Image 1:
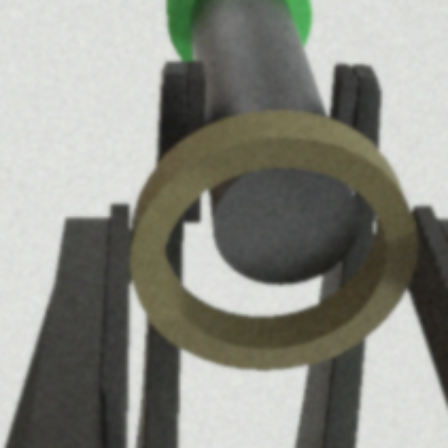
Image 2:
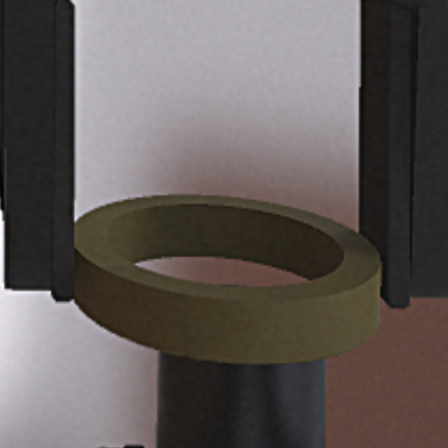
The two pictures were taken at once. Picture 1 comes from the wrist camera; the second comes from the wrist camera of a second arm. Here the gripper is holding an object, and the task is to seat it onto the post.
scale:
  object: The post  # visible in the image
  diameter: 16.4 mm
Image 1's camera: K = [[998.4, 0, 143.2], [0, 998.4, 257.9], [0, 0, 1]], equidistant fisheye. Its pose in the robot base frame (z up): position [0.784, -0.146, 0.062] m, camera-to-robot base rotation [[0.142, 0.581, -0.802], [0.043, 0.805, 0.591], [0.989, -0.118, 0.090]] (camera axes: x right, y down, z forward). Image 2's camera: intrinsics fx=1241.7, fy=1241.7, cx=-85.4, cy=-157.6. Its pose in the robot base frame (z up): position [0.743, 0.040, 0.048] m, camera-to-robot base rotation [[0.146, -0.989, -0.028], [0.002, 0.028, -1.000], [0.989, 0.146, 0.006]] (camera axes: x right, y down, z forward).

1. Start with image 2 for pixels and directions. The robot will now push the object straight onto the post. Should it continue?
Yes. It's lined up and straight, so guide it straight on.
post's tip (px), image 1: x=286, y=226
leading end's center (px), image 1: x=270, y=232
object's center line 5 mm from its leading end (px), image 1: x=275, y=259
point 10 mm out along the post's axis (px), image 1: x=298, y=281
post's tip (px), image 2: x=240, y=314
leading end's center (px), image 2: x=220, y=298
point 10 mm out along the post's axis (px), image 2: x=241, y=215
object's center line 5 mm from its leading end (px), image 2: x=220, y=249
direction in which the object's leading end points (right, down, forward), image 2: [-0.01, 1.00, 0.03]
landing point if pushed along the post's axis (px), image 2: x=220, y=313
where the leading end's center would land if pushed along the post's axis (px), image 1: x=268, y=224

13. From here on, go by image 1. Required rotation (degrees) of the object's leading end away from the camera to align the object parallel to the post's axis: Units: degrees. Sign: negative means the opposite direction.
1
